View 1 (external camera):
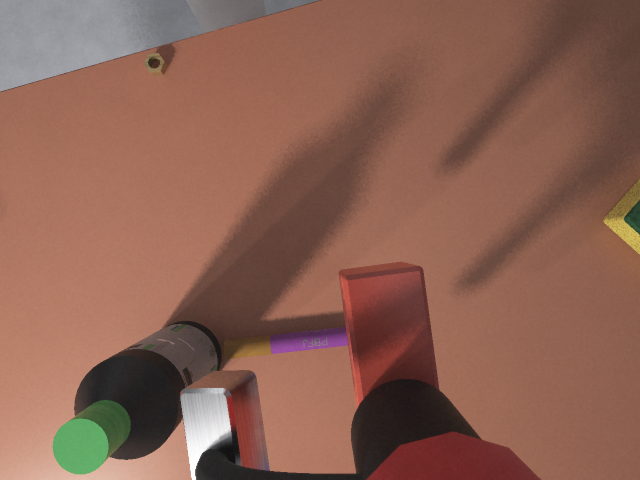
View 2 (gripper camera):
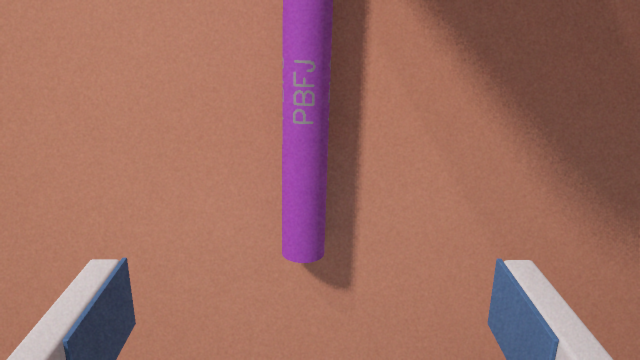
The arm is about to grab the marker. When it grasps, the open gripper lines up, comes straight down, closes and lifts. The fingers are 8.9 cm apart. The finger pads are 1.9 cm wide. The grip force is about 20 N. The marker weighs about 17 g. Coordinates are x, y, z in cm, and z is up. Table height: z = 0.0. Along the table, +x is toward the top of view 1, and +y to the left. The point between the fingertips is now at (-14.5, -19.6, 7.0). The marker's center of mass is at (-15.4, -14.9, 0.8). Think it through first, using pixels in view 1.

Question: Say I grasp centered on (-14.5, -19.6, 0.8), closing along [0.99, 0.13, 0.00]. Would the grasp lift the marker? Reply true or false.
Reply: Open fingertips: (352, 280) and (366, 381)
Their height above the table: 0.8 cm
Way in: clear.
The fingers overlap it by 0.8 cm from their tips.
Width at the pads: 1.5 cm
Once gripped, the pads press on it about 5° from head-on.
Weight: about 17 g
Center of mass: (305, 340), 4.8 cm horizontally from the middle of where it's gripped
The pads can hold that.
Answer: true
